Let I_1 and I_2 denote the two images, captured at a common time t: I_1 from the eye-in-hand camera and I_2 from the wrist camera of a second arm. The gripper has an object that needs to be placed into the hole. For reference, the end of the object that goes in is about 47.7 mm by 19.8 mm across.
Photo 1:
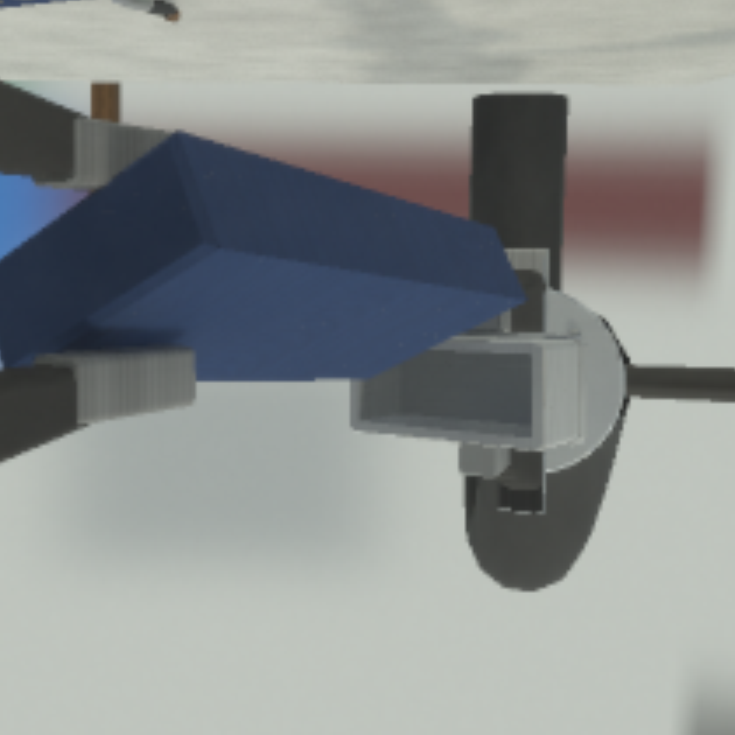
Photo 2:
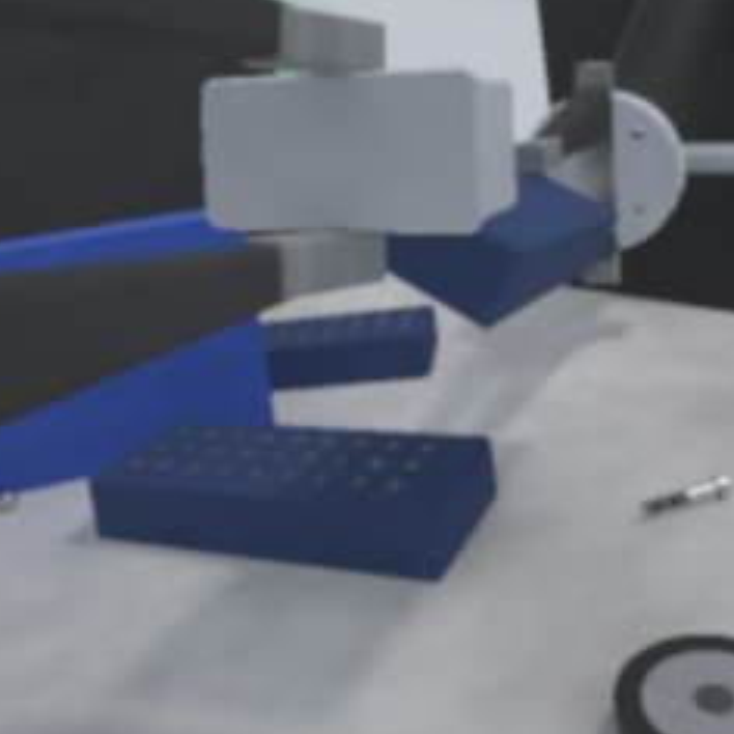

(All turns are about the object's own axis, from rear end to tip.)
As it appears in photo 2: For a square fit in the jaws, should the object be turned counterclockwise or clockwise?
Counterclockwise
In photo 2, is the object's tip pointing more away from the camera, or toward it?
Toward
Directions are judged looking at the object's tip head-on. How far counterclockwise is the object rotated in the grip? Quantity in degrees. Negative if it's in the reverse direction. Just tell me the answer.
-27
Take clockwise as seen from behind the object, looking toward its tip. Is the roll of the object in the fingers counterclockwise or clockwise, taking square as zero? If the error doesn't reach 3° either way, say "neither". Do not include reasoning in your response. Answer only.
Counterclockwise
